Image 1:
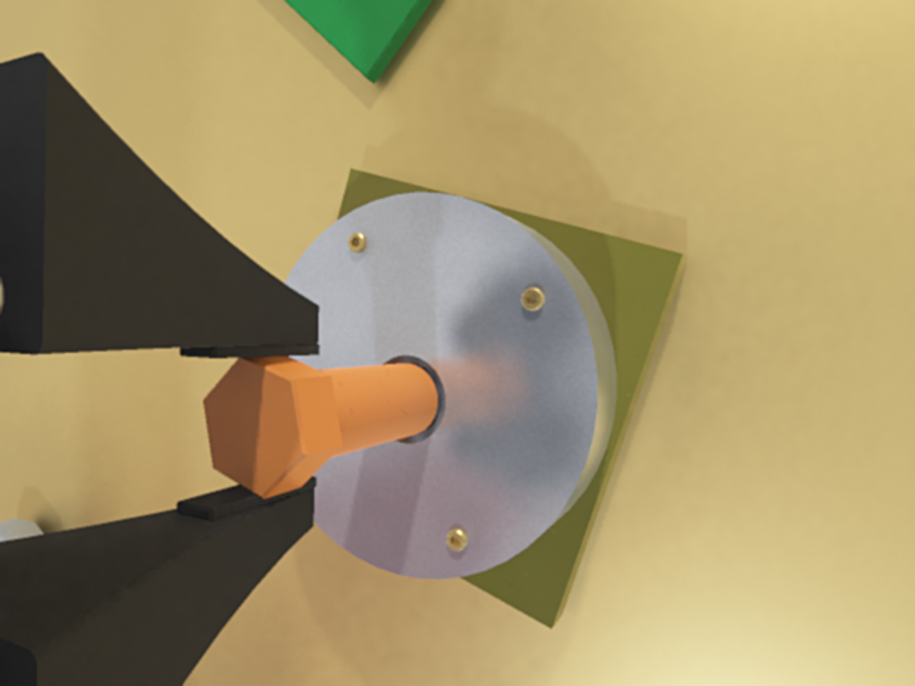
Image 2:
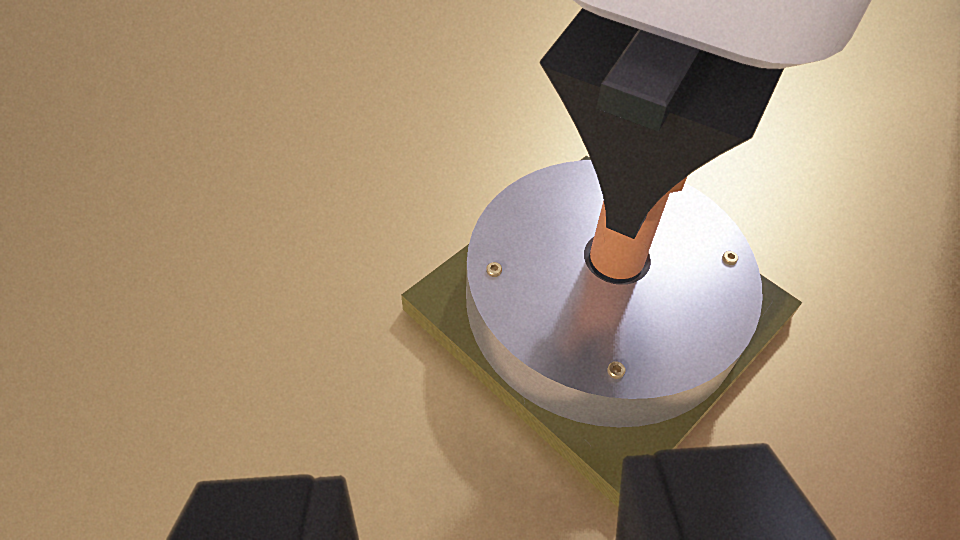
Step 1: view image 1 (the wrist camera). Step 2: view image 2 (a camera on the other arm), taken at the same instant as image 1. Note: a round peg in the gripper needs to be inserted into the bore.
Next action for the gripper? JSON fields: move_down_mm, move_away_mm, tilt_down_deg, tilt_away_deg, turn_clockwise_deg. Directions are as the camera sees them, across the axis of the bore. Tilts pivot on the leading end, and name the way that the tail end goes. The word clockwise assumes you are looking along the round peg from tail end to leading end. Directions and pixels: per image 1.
{"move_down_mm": 0.0, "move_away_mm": 0.0, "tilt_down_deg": 0, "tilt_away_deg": 0, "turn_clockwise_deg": 0}

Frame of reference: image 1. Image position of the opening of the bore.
[406, 399]

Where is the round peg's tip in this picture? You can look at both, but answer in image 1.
[405, 399]

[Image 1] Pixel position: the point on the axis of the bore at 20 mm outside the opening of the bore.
[352, 408]

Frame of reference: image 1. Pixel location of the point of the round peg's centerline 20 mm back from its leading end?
[351, 408]

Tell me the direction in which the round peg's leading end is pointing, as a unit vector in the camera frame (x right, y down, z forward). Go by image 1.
[0.44, -0.01, 0.90]

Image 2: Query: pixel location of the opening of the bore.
[617, 257]

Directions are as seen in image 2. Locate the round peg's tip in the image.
[617, 256]

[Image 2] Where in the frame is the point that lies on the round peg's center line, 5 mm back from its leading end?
[620, 246]

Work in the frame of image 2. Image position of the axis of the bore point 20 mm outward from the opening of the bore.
[631, 212]

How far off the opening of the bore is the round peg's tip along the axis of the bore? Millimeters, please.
0 mm

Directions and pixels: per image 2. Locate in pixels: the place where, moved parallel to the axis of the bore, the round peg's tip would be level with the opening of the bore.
[617, 257]

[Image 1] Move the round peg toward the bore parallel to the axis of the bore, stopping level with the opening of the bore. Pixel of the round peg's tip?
[406, 399]
